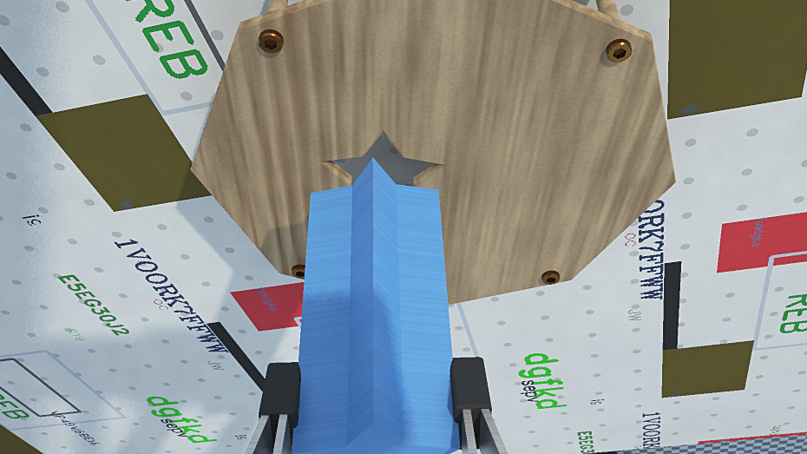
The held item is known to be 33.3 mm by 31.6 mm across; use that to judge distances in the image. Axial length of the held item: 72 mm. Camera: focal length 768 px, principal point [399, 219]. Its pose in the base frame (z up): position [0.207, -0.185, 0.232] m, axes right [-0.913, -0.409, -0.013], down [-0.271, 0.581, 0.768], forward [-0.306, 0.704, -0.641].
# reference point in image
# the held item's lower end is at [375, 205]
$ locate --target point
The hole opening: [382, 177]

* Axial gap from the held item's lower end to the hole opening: 30.3 mm
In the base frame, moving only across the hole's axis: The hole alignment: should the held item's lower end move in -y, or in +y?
+y
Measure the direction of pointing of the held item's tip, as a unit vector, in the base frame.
[0.02, 0.06, -1.00]
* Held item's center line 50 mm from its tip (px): [376, 369]
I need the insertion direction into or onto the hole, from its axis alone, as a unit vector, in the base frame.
[0.00, 0.00, -1.00]
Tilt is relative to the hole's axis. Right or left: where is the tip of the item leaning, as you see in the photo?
left
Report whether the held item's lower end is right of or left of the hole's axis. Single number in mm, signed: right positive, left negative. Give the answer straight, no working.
-1.8
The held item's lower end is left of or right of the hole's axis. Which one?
Left
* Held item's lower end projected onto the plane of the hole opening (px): [378, 126]
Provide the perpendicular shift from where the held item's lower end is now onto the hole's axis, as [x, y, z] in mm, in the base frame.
[-9.6, 19.5, 0.0]
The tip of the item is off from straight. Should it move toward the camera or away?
toward
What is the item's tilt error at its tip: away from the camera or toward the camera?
The tip is off by 3° away from the camera.
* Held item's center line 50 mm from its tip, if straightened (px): [368, 374]
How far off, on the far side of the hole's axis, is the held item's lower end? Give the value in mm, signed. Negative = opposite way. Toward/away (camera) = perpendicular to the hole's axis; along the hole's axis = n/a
-21.6
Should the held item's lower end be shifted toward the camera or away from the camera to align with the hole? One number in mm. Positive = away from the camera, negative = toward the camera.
21.6
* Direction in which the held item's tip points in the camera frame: [-0.03, -0.74, 0.67]
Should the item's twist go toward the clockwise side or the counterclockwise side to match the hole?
clockwise
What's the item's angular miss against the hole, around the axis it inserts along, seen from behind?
2 degrees counterclockwise
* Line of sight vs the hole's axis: 47°
